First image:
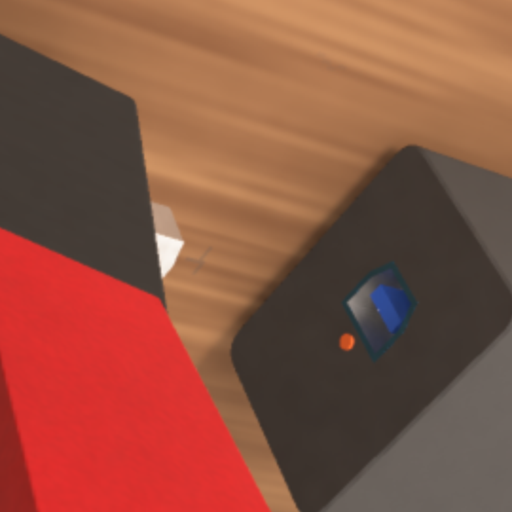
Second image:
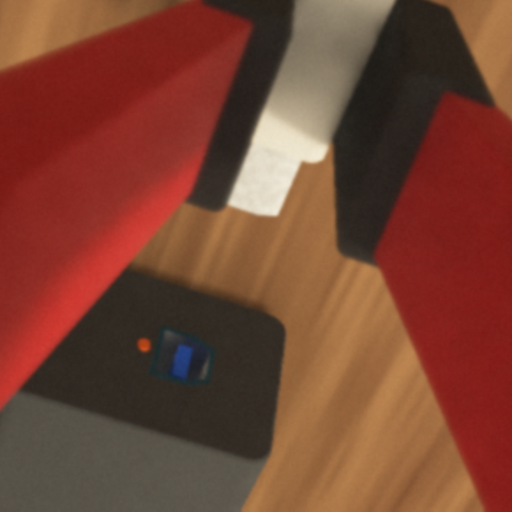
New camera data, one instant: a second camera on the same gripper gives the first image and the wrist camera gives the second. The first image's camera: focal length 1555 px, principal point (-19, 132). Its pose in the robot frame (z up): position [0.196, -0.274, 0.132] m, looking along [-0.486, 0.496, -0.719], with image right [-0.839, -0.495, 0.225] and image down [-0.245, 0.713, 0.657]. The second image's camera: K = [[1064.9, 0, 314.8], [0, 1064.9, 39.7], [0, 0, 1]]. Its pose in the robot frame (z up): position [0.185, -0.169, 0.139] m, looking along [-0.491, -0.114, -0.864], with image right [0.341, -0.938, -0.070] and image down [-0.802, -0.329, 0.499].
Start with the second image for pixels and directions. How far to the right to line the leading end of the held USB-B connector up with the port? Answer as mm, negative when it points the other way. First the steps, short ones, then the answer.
Tip at (254, 197), port at (184, 357)
Gap along the axis ≈ 35.8 mm
Pushed straight in, it lands at (185, 358)
Its miss has a component of 1.6 px to the right
Scale that way ≈ 6.18 px/mm
Offset = 1.6 / 6.18 = 0.3 mm
Answer: -0.3
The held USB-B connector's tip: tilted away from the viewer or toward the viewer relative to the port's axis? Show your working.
Tip at (254, 197)
30 mm back along its center line: (327, 26)
If it were straight, that would be at (326, 30)
The difference has a component of 4.3 px away from the viewer
At about 3.62 px/mm, that's 4.3 / 3.62 = 1.2 mm
Its rear end leans asin(1.2 / 30) = 2° that way, so its tip points toward the viewer
Answer: Toward
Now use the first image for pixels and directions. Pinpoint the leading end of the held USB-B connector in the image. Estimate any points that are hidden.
(160, 246)
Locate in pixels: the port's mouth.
(381, 307)
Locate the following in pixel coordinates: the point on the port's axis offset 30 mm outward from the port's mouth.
(197, 258)
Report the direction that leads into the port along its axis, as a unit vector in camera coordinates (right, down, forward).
[0.84, 0.24, 0.49]
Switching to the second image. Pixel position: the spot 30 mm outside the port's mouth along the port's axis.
(240, 224)
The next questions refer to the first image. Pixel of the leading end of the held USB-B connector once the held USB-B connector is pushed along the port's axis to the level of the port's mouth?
(382, 305)
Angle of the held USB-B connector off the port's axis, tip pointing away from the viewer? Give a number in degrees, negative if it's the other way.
-2
